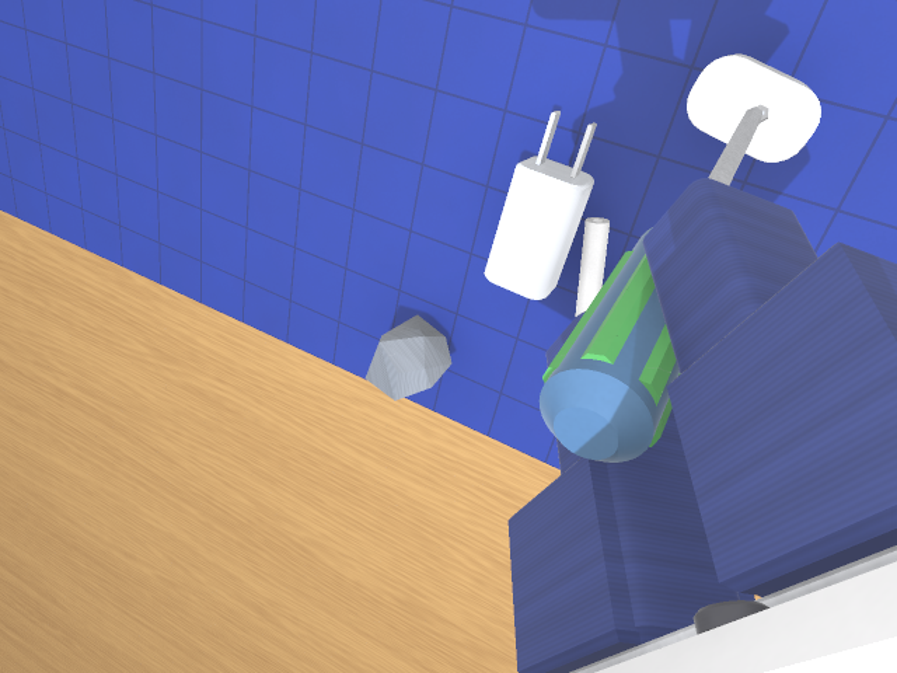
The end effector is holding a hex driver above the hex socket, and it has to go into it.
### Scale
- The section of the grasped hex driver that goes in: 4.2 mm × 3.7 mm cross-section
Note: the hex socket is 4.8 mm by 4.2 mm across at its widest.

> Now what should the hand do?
Swing the hex driver's rear end 5 degrees to the right and 11 degrees toward the top of the picture, pivoting on its tip. Roll it 8 degrees anticlockwise, as seen from its rear end. Shift the hex driver 1.3 mm to the right. Then slide it straight in.
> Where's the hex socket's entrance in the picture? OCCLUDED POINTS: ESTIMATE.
(759, 114)
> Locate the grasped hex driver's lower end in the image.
(754, 114)
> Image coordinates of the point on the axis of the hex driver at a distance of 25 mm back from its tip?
(736, 147)
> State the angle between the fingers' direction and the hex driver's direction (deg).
32
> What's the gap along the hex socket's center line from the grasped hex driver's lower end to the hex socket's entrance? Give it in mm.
Unclear when looking along the axis: probably 0 to 10 mm. A look from the side would settle it.
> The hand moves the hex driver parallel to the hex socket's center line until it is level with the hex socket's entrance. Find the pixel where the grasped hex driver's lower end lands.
(754, 112)
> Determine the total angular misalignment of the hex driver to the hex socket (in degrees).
12
